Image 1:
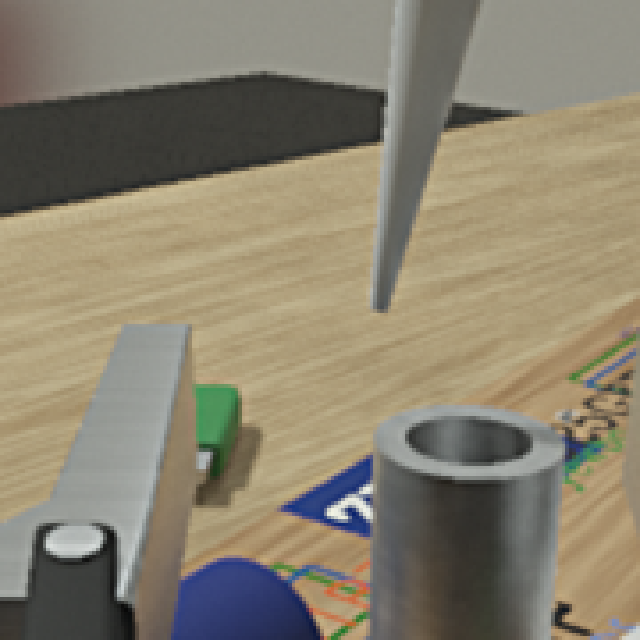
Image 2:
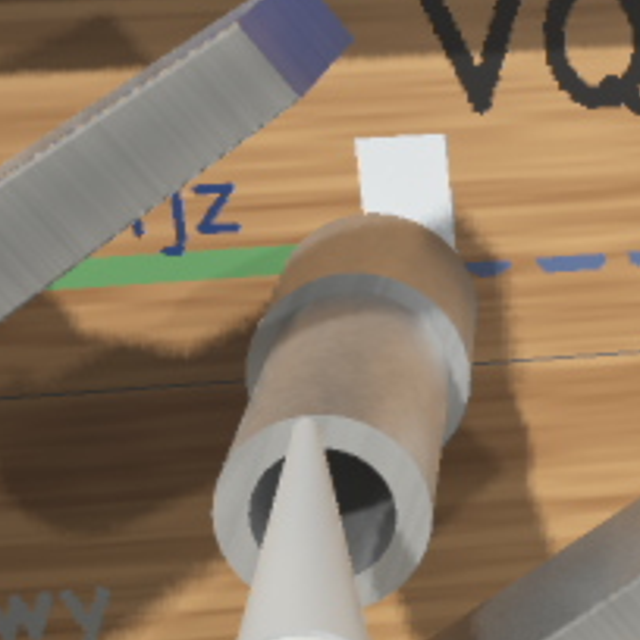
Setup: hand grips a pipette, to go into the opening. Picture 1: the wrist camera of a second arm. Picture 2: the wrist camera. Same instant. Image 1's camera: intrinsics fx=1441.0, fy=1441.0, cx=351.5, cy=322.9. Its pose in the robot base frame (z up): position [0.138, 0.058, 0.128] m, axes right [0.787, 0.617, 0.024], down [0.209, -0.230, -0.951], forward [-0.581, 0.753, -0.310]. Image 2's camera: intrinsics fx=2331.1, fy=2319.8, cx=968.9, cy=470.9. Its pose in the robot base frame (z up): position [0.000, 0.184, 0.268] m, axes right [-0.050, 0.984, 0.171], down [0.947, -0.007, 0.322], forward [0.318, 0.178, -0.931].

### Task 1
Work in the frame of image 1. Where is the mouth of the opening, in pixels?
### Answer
[469, 439]

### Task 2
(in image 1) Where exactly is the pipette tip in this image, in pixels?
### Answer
[378, 309]

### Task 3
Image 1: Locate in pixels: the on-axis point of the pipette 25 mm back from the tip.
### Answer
[428, 54]

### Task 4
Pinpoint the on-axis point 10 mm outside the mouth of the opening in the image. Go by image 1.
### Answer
[474, 339]

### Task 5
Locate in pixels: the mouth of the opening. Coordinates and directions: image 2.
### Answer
[323, 515]

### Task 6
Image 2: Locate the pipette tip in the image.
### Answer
[306, 429]

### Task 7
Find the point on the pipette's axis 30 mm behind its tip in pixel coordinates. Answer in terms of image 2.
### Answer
[303, 615]

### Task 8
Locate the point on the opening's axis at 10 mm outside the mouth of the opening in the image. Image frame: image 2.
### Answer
[312, 557]

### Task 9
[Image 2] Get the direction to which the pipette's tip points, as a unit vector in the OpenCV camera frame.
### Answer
[-0.24, -0.44, 0.86]

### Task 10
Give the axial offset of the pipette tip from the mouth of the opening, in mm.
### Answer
11 mm

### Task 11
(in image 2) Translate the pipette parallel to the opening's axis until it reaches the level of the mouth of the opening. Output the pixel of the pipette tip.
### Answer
[318, 390]

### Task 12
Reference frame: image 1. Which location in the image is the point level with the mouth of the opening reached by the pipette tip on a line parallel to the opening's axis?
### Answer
[375, 410]

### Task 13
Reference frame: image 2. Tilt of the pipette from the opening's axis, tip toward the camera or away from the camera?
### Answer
Toward

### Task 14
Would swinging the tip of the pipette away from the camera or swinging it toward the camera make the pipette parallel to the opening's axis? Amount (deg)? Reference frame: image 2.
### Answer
Away, 6 degrees

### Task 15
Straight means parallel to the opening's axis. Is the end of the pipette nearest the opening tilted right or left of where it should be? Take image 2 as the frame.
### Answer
left

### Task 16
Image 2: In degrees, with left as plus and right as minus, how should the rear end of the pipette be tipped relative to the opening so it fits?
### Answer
+6°

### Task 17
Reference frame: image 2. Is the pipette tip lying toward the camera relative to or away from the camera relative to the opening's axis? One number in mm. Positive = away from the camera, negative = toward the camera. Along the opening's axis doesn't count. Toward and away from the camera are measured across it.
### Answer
-11
